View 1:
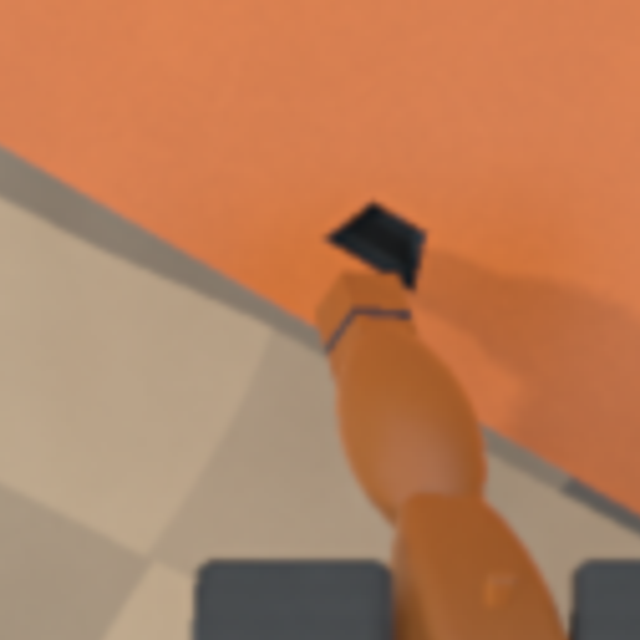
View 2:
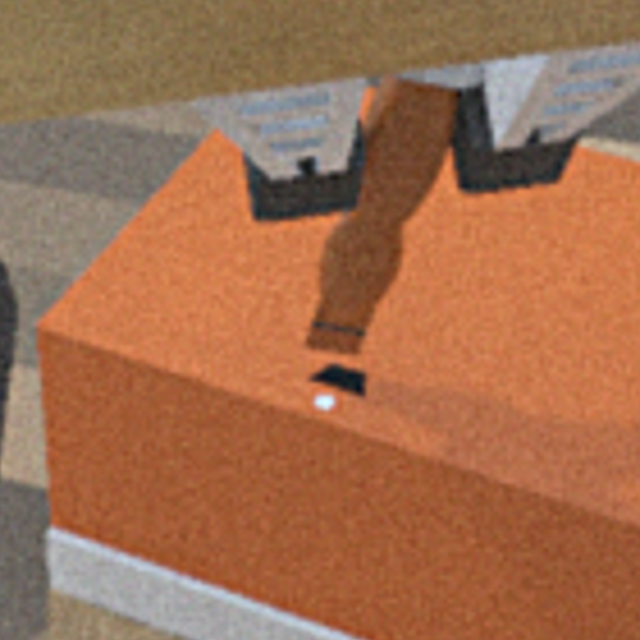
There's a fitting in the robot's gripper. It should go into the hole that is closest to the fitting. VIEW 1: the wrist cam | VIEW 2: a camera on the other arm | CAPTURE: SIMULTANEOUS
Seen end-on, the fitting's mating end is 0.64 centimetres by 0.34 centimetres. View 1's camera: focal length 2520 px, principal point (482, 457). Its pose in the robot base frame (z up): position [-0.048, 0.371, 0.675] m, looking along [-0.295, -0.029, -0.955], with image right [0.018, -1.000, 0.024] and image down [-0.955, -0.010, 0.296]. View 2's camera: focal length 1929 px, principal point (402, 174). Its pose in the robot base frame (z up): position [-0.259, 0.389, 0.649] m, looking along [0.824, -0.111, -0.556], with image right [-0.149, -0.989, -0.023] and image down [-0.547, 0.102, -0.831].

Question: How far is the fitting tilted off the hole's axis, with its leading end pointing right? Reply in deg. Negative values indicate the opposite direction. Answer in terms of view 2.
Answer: -10
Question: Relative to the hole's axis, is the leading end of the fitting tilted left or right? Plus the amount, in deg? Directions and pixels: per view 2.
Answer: 10 deg left
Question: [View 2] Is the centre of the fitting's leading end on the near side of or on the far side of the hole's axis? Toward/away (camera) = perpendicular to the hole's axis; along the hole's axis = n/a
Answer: Near side
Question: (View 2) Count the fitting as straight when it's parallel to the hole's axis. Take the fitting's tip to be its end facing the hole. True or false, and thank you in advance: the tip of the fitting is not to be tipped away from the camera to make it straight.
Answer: True
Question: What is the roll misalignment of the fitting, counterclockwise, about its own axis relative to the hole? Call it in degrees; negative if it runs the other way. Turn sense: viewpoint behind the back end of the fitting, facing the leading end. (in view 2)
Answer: 22
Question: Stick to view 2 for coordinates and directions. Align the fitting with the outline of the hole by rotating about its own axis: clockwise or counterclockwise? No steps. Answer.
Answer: Clockwise
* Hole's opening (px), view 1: (384, 241)
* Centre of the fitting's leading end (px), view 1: (364, 293)
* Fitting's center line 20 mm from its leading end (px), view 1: (423, 472)
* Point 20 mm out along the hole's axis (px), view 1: (402, 324)
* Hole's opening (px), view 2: (342, 377)
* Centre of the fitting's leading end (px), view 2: (331, 340)
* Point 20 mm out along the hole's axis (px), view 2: (348, 241)
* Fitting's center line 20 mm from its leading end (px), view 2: (368, 238)
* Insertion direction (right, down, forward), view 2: [-0.05, 0.81, 0.58]
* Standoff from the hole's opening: 7.2 mm
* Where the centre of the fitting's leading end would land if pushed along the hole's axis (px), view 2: (329, 388)
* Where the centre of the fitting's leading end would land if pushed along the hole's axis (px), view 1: (359, 264)
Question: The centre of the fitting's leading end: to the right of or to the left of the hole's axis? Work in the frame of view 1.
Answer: Left
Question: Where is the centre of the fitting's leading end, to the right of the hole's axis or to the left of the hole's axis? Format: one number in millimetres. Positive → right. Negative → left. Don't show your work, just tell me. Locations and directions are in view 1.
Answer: -2.0
